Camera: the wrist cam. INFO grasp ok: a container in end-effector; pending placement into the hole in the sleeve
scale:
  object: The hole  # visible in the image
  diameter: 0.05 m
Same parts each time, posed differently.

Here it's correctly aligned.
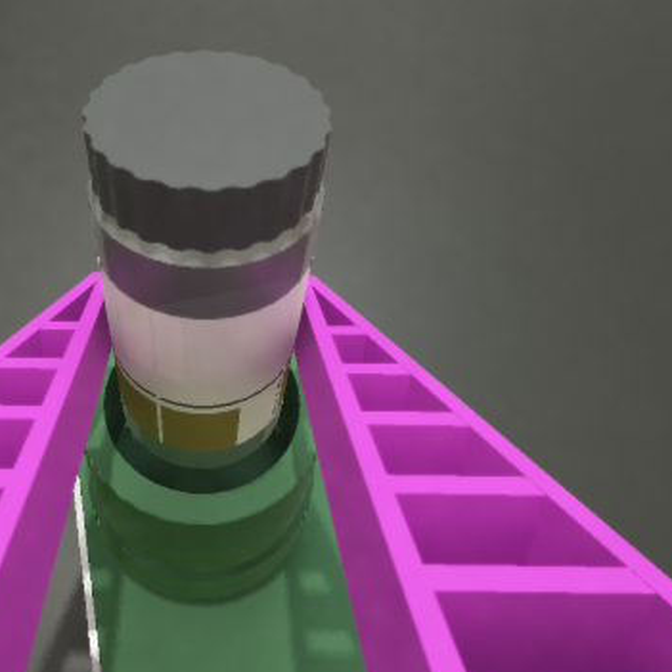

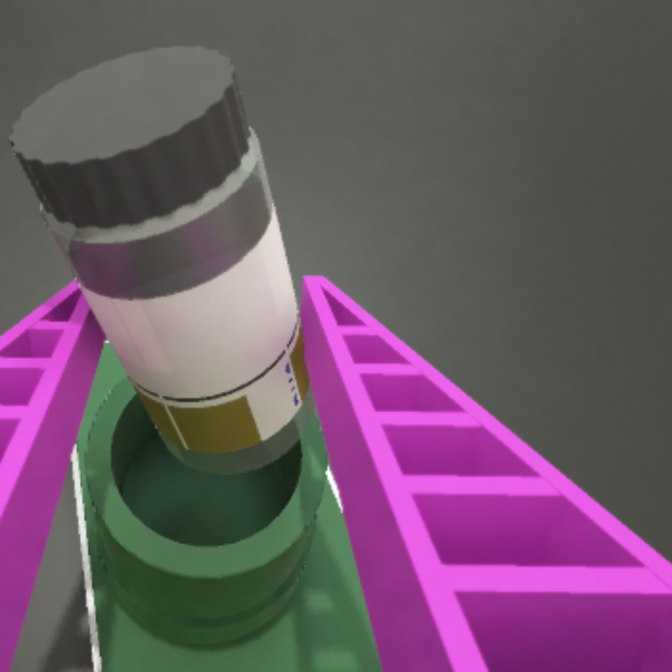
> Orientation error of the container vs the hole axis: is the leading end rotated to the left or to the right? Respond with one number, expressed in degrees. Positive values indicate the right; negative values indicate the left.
16

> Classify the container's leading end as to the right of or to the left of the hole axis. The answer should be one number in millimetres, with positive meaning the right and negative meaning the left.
7

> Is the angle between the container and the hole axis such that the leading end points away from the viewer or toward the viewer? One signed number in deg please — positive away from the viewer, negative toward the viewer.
-4
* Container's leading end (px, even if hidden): (236, 402)
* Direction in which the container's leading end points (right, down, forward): [0.25, 0.75, 0.61]

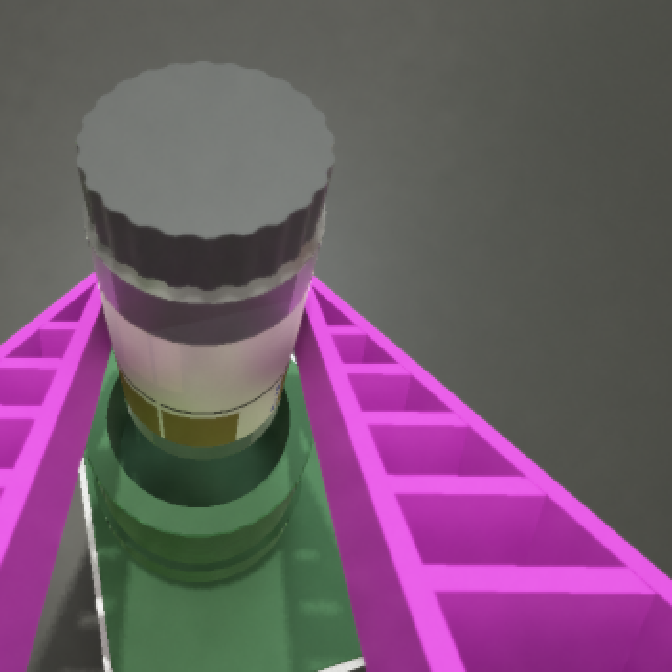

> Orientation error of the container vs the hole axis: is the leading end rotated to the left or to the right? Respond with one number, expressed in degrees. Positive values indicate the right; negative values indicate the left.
0

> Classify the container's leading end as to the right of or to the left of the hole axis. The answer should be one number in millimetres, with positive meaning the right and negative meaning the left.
1

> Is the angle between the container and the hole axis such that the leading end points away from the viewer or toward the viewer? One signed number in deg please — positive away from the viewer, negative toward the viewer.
0
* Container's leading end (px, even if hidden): (202, 384)
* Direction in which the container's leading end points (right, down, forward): [-0.02, 0.62, 0.78]

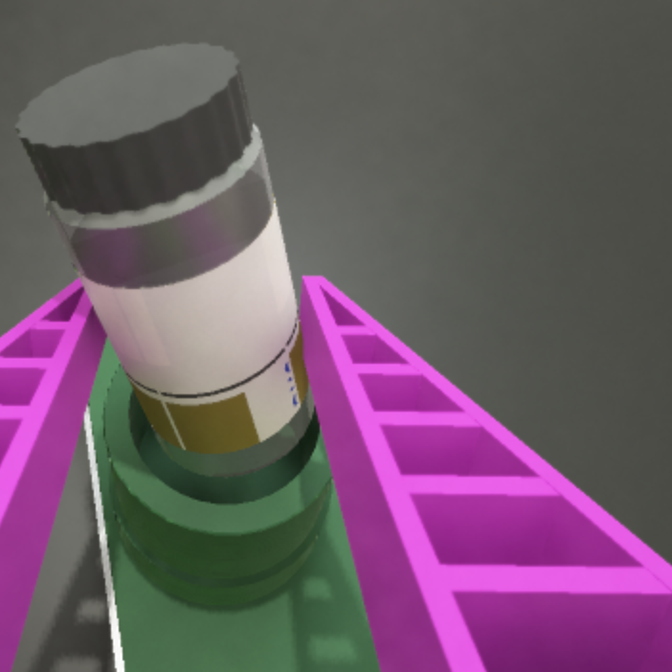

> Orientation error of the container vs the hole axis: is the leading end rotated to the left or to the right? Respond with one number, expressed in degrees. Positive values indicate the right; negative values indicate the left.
16

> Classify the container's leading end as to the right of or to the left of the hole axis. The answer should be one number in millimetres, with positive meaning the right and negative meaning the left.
2

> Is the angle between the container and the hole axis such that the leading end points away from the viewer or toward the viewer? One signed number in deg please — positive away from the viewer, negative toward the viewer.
-8
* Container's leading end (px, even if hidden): (234, 407)
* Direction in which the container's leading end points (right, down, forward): [0.23, 0.78, 0.57]

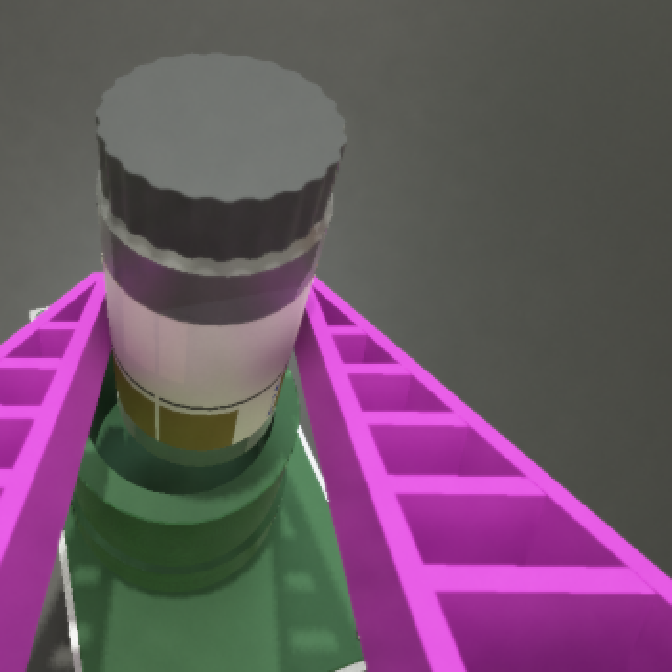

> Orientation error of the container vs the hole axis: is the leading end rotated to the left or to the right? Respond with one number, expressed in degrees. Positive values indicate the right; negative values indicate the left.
0

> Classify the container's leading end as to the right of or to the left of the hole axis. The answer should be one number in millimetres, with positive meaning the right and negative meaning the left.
4

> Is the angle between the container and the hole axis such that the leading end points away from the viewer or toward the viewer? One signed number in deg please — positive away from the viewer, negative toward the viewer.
0
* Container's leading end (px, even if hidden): (196, 392)
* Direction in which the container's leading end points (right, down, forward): [-0.06, 0.68, 0.73]

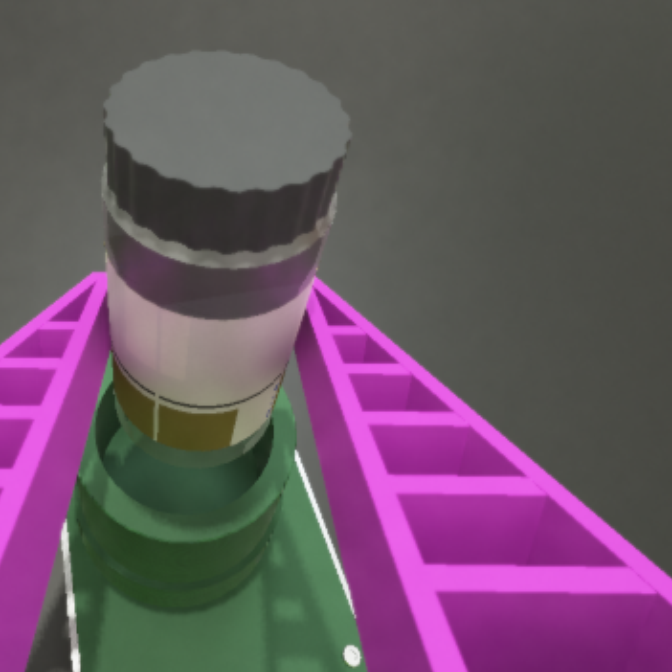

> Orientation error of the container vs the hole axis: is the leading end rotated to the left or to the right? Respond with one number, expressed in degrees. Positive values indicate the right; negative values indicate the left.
0

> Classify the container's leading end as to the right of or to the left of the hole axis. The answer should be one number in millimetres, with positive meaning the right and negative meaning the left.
2

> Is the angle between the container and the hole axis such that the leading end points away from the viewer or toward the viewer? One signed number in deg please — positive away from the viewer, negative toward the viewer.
0
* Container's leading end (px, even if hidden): (194, 394)
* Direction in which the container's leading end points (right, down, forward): [-0.08, 0.70, 0.71]

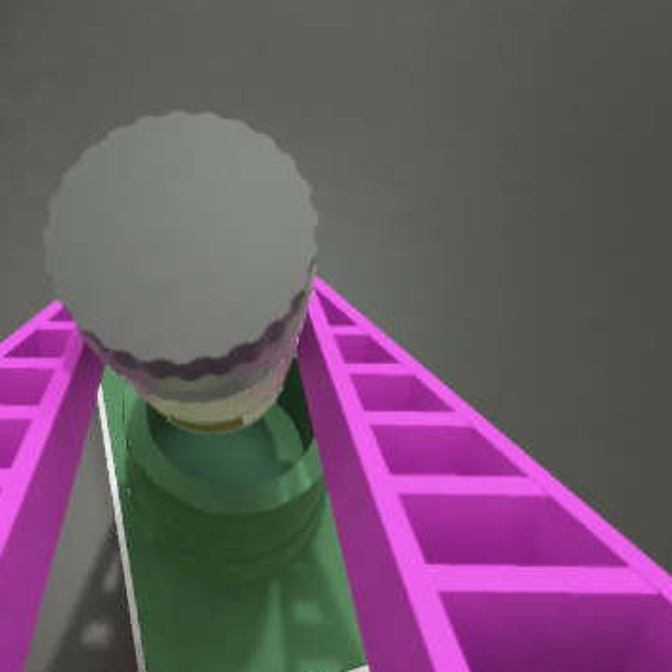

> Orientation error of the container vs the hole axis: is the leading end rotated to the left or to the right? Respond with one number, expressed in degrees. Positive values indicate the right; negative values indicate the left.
3

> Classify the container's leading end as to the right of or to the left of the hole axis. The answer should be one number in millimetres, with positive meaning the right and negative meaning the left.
-6

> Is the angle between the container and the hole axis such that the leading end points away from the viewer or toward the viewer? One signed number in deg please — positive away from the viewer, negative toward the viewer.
22
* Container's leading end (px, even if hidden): (213, 357)
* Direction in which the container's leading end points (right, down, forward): [0.06, 0.40, 0.92]

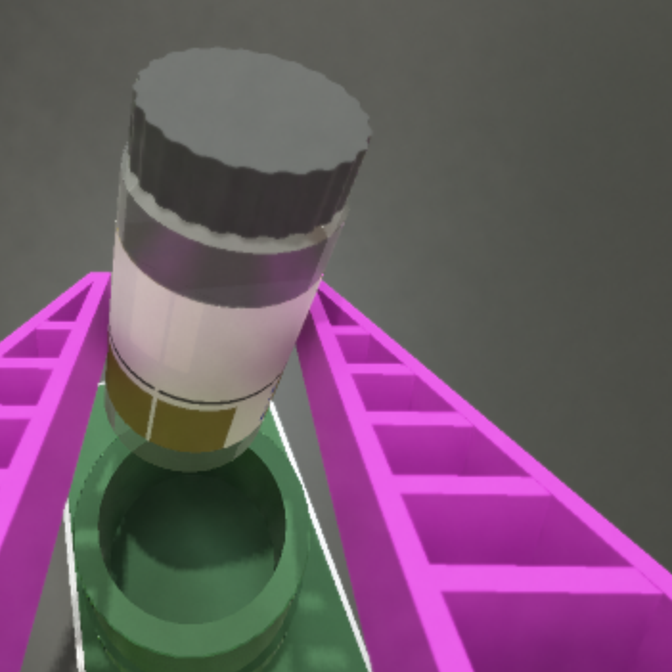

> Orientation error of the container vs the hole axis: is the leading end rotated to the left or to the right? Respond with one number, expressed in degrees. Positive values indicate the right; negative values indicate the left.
-8

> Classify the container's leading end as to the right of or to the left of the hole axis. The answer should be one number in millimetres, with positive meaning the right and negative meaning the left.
-2

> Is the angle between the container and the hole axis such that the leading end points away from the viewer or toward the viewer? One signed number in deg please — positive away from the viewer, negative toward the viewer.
-3
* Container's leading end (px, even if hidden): (184, 399)
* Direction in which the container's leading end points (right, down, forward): [-0.16, 0.73, 0.66]
